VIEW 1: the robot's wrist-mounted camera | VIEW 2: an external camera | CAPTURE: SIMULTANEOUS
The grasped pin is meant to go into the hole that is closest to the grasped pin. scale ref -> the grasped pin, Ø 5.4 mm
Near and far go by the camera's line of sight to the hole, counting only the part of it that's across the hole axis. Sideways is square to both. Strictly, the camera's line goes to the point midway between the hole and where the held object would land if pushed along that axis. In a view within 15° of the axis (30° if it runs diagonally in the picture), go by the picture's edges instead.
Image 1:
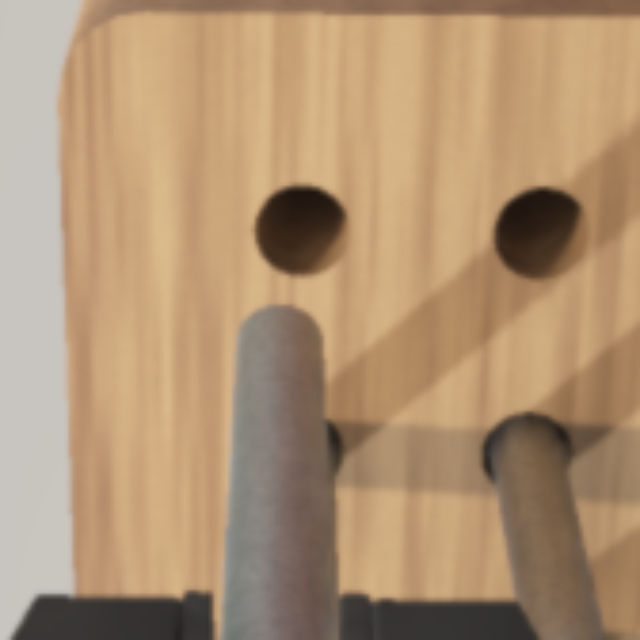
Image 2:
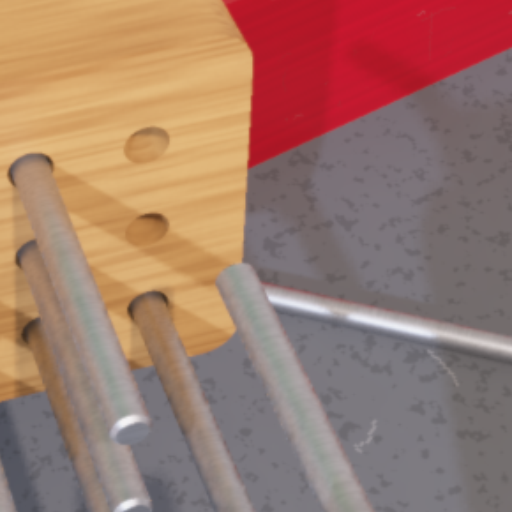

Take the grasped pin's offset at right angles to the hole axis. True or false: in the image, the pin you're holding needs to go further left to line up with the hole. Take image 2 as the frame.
True
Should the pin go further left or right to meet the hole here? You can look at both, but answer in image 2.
left
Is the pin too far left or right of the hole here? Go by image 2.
right
